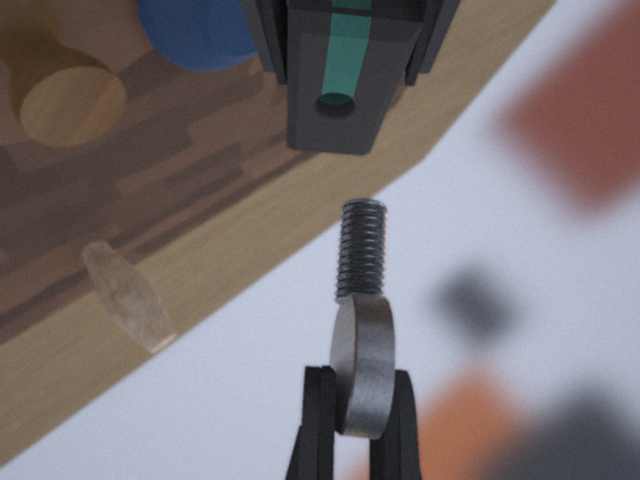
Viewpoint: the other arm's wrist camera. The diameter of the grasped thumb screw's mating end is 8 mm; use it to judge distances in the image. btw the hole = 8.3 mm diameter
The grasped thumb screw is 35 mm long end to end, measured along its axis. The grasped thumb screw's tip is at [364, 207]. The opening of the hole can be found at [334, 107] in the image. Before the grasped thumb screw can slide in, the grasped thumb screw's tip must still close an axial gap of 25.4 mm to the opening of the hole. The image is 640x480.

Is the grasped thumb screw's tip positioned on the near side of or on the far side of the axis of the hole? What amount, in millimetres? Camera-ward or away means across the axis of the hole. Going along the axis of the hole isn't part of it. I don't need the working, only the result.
near side, 7.2 mm
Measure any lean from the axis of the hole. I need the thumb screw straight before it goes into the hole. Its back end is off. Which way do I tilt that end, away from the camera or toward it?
Away from the camera.
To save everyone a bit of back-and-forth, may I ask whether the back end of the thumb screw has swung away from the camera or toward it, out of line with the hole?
Toward
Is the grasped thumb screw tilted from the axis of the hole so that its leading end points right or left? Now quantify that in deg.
right, 3°
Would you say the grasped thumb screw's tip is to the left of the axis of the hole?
no
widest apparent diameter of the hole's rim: 40 px
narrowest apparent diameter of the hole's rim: 25 px
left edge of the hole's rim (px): [314, 107]
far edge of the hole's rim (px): [335, 118]
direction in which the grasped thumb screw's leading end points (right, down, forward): [0.10, -0.93, 0.34]
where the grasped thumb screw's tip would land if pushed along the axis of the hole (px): [365, 82]
